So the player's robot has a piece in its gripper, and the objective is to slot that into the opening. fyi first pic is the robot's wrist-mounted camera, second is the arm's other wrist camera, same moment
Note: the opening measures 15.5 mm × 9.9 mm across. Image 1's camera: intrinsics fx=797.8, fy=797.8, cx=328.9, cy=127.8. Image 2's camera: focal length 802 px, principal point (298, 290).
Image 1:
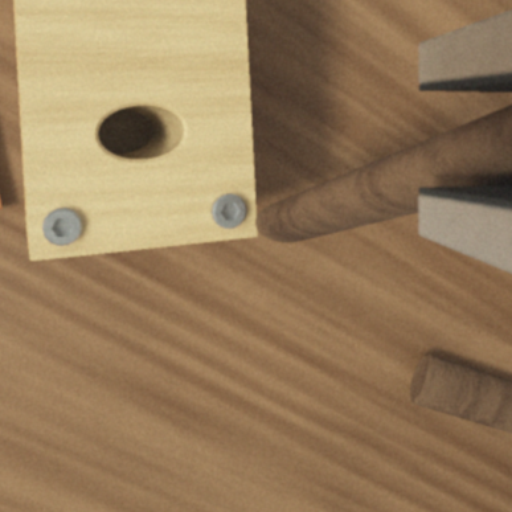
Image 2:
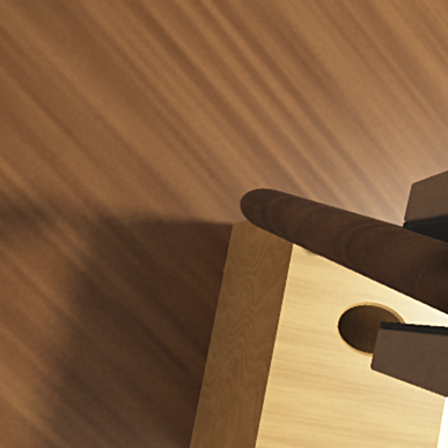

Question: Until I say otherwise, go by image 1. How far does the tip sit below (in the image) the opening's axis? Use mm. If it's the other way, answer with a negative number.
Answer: 17.3
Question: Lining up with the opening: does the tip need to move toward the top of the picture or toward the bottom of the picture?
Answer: Up
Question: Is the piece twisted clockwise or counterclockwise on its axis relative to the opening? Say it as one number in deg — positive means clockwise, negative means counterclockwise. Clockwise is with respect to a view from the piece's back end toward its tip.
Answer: 3
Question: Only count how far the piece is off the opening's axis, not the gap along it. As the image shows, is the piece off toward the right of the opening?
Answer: Yes
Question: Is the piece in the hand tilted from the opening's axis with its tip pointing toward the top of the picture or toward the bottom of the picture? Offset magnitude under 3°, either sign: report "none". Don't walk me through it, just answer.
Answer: Down
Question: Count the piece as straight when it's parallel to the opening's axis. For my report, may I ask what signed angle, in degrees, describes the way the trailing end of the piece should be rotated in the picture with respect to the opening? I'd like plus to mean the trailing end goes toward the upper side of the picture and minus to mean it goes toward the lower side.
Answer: -12°
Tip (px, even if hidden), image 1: (287, 222)
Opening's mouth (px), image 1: (142, 132)
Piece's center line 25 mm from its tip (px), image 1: (334, 206)
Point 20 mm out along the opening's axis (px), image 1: (161, 133)
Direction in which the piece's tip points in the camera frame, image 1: [-0.36, 0.21, 0.91]
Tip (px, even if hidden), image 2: (271, 210)
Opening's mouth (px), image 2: (372, 329)
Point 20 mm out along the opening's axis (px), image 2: (423, 334)
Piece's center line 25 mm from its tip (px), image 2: (316, 227)
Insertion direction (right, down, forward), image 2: [-0.38, 0.00, 0.93]
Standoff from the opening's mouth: 0.8 mm
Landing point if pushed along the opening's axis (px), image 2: (270, 210)
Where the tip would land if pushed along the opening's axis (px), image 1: (286, 221)
